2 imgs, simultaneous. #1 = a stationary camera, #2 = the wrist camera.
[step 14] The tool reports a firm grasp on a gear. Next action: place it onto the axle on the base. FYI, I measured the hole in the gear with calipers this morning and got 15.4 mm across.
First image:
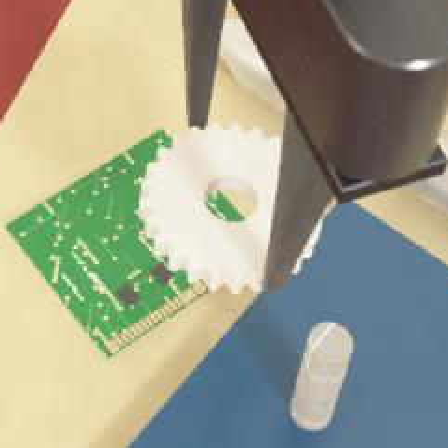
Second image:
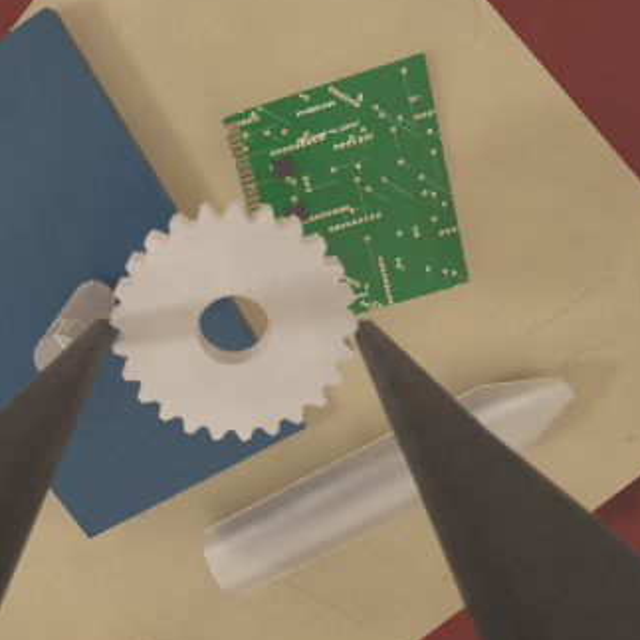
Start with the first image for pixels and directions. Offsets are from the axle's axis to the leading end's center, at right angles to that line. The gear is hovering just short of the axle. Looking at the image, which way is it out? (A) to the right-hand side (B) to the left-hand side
B

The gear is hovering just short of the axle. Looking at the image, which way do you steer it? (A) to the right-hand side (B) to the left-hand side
A

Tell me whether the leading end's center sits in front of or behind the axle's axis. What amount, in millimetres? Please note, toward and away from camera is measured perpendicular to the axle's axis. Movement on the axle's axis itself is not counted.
26 mm behind

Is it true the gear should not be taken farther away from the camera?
Yes

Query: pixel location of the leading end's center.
(229, 212)

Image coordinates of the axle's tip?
(330, 342)

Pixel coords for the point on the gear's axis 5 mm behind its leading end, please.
(230, 203)

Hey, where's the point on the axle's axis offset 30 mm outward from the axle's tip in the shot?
(345, 293)

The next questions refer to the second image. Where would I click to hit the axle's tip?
(59, 358)

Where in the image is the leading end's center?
(233, 319)

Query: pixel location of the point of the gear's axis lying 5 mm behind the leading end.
(233, 326)

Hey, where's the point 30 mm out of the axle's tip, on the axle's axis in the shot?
(26, 413)

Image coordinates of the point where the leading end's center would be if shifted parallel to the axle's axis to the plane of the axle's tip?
(233, 305)

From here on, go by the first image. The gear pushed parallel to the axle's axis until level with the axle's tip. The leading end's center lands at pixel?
(226, 229)
